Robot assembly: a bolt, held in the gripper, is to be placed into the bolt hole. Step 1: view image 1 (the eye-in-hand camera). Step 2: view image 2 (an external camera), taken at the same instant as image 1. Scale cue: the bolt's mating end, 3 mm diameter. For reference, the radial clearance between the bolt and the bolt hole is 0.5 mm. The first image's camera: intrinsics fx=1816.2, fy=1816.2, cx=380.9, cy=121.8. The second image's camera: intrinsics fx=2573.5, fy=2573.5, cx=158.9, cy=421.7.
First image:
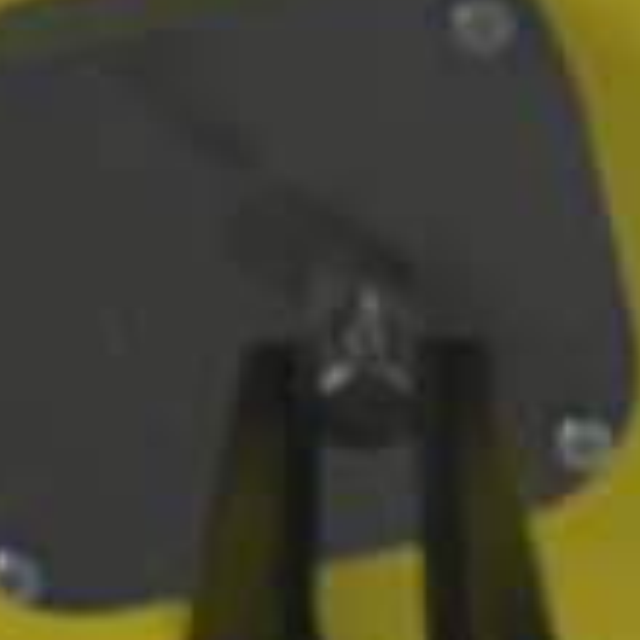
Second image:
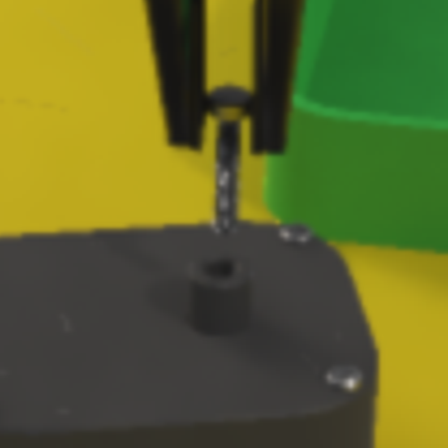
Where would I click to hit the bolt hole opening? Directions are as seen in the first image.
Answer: (365, 331)
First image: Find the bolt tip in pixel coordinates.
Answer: (369, 311)
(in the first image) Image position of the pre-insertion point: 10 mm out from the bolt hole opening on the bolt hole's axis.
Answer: (364, 391)
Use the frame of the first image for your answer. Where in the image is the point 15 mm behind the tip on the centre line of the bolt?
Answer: (367, 395)
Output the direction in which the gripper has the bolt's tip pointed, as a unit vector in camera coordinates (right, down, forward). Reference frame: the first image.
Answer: [0.00, -0.21, 0.98]
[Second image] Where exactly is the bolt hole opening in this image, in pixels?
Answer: (220, 267)
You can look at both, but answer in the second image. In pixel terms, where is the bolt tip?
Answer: (225, 228)
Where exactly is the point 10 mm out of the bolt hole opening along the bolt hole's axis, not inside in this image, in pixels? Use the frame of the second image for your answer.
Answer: (222, 195)
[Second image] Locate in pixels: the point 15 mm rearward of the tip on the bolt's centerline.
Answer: (229, 115)
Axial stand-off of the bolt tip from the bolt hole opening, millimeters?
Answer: 4 mm
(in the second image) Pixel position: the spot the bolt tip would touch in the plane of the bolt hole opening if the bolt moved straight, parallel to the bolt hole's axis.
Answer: (224, 254)
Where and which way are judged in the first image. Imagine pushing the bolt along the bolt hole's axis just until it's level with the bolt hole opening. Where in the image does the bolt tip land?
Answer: (369, 291)
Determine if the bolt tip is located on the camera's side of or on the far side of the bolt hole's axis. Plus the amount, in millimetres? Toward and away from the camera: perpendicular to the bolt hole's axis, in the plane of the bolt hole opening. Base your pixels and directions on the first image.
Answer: camera's side, 3 mm
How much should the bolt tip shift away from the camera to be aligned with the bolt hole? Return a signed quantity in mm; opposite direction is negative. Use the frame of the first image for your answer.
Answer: 3
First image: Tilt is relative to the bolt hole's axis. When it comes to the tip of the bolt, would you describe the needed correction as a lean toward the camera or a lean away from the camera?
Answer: Toward
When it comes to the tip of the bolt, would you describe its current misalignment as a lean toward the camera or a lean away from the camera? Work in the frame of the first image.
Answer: Away
